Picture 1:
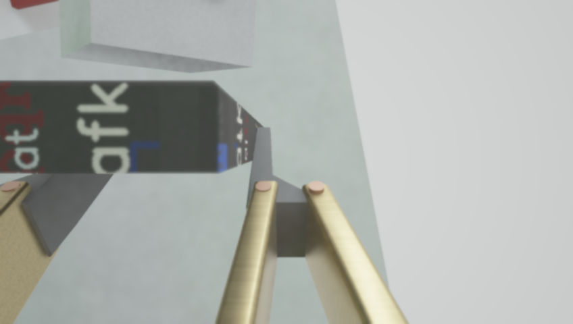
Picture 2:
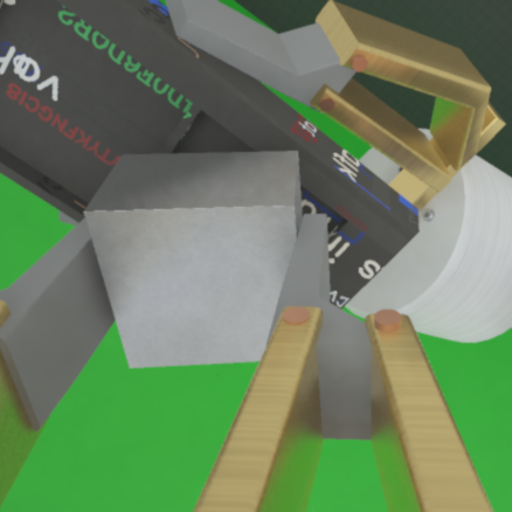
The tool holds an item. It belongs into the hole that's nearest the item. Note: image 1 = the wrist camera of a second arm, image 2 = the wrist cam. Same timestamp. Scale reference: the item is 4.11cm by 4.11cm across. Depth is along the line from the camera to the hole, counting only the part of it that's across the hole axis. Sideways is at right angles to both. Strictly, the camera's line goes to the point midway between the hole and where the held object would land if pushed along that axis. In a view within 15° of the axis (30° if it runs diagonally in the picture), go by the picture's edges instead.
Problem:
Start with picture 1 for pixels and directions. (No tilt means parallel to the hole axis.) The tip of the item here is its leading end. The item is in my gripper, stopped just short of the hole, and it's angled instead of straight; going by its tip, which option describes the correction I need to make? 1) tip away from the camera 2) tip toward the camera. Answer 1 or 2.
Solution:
2
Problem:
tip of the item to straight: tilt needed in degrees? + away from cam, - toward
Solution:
-7°
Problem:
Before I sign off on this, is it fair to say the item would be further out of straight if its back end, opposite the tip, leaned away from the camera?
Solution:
No
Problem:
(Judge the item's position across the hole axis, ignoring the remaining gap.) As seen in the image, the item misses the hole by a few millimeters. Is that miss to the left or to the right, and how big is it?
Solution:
To the right, 7.4 mm
